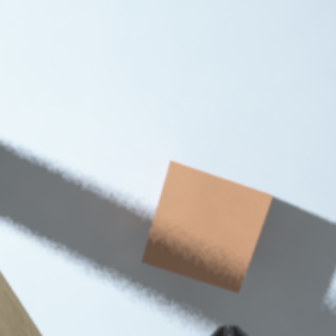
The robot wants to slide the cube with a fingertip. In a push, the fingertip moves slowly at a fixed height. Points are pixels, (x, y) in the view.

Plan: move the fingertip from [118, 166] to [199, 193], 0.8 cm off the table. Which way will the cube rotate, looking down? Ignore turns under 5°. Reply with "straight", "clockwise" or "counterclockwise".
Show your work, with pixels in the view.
In the view, it goes mostly right.
The center of mass is at [207, 224]. Projected to the push's height, it's at [209, 220].
The push's line passes above the center of mass.
Pushing right, above the center of mass, turns it clockwise.
Answer: clockwise
